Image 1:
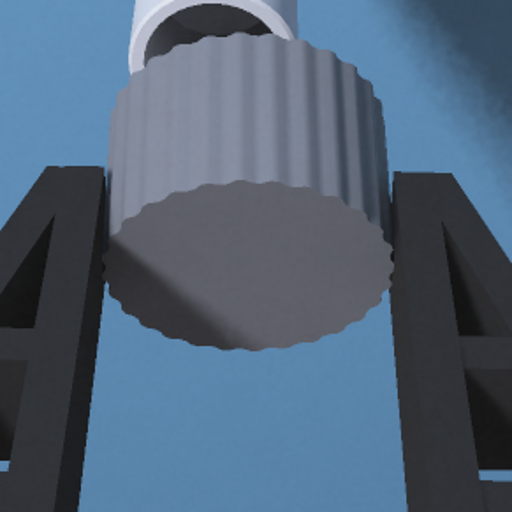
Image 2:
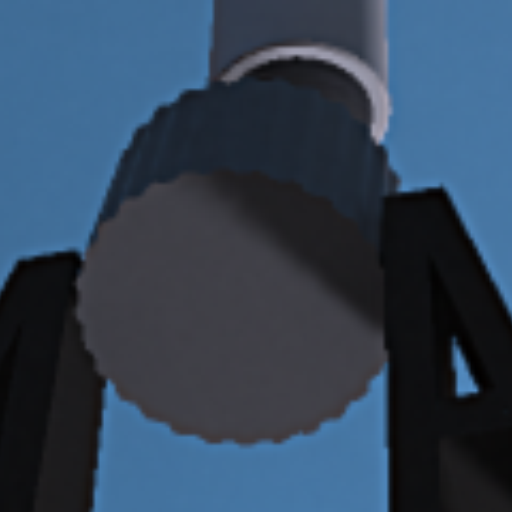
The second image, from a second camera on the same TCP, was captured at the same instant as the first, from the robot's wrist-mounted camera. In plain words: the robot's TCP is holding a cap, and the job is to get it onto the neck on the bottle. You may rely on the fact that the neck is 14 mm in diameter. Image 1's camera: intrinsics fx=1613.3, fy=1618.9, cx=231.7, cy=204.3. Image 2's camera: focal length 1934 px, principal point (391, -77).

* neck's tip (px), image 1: (213, 64)
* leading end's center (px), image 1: (247, 128)
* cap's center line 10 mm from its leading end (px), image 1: (247, 232)
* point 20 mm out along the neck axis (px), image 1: (205, 214)
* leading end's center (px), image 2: (258, 209)
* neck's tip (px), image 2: (297, 114)
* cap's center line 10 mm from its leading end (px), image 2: (241, 283)
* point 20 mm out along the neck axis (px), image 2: (293, 311)
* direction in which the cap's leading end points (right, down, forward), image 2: [0.05, -0.36, 0.93]
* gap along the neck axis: 0.93 cm
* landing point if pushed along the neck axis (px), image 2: (261, 123)
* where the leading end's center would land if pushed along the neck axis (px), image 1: (248, 63)
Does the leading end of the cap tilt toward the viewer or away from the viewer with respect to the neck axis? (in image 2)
away
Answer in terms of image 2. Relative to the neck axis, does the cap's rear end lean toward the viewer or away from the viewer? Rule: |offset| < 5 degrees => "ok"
toward
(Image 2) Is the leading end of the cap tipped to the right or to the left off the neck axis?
right
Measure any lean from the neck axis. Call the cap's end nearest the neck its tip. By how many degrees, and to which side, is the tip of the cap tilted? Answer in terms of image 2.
5° to the right
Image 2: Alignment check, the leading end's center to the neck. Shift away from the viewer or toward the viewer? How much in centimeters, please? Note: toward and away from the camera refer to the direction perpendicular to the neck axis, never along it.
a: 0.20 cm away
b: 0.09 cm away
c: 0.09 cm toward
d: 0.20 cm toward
c
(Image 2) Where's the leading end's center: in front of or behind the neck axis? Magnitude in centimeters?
behind, 0.09 cm
